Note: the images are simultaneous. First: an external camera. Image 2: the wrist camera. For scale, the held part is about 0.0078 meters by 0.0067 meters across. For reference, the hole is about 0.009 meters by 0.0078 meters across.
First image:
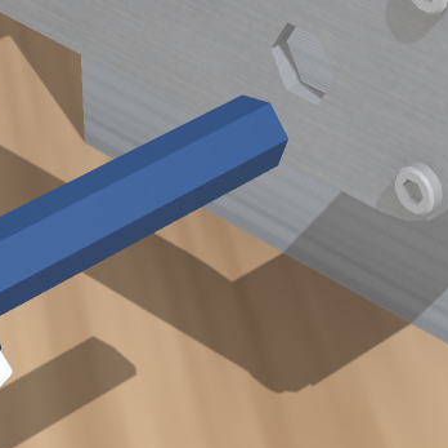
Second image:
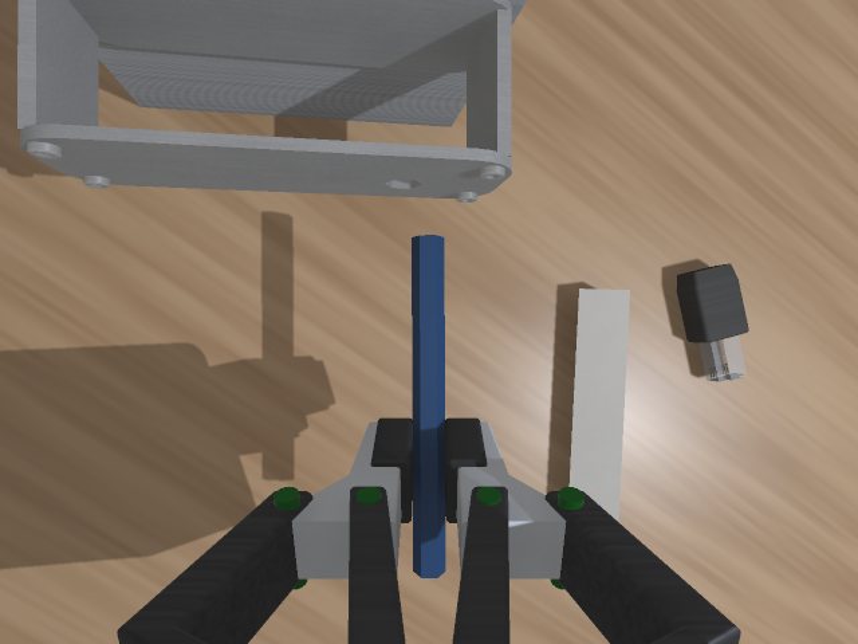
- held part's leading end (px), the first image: (260,130)
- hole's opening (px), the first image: (302,63)
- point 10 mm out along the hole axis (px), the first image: (234,97)
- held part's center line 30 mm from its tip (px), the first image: (27,251)
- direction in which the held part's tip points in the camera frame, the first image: [0.66, -0.43, 0.62]
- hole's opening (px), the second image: (403,184)
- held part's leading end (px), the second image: (427,237)
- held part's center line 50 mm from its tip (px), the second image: (428,449)
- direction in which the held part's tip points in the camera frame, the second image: [-0.01, -1.00, 0.00]
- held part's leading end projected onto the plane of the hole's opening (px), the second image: (427,185)
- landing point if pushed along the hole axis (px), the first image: (343,87)

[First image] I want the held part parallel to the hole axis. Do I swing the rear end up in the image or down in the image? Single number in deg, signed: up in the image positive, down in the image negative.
0.2

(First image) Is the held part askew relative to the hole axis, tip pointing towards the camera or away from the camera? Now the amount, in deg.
away, 0.2 deg

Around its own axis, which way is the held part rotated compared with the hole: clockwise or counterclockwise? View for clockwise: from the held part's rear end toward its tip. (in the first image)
counterclockwise

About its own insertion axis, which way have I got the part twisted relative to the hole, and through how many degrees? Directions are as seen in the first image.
Counterclockwise, through 9.9 degrees.

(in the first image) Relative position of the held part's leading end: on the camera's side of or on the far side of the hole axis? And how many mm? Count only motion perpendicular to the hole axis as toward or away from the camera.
camera's side, 4.2 mm

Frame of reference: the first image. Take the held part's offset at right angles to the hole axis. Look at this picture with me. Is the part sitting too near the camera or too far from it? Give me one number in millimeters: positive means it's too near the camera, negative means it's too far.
+4.2 mm
